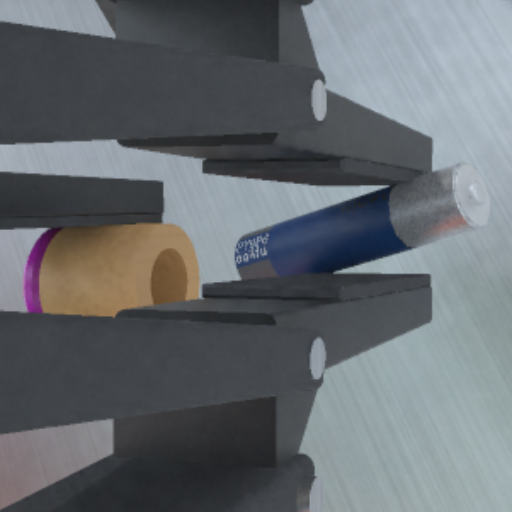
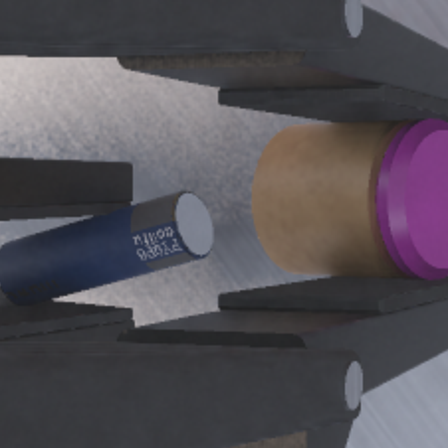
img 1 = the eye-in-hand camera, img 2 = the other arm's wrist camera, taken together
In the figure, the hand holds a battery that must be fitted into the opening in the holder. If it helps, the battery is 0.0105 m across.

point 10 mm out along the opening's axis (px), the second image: (249, 199)
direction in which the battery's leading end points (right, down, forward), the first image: [-0.82, 0.25, 0.51]
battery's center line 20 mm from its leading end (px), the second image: (83, 255)
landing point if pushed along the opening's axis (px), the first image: (160, 263)
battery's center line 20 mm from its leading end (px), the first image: (347, 234)
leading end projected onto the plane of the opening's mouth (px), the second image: (290, 225)
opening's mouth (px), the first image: (169, 283)
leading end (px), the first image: (254, 263)
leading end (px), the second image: (195, 223)
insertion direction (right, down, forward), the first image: [-0.95, 0.01, 0.30]

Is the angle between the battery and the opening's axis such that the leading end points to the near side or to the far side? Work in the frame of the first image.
far side

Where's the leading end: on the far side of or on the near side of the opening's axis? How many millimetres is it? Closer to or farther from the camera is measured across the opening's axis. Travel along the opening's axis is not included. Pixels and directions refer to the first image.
3 mm to the near side

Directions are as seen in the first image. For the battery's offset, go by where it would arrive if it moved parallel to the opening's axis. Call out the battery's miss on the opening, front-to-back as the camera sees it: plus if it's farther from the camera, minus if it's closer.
-3 mm
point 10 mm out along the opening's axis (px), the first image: (220, 283)
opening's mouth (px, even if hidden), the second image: (303, 199)

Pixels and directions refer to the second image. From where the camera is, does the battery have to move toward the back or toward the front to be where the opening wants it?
back

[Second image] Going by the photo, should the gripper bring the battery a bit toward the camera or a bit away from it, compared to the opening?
A bit away from the camera, 3 mm.
